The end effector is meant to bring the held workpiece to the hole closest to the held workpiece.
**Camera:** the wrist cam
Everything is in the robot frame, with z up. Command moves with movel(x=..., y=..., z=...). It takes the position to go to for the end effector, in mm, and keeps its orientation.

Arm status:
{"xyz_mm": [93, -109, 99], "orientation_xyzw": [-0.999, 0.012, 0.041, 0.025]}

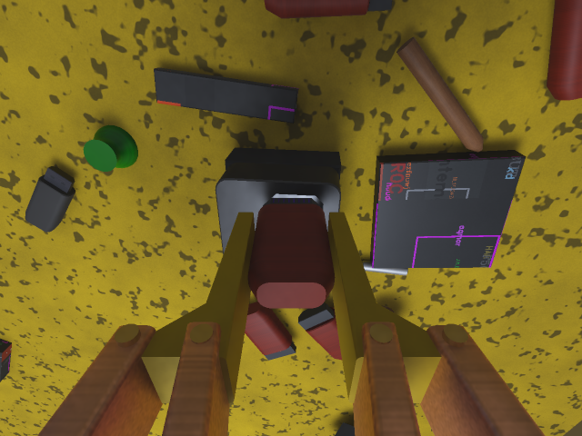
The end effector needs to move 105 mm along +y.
movel(x=93, y=-4, z=99)
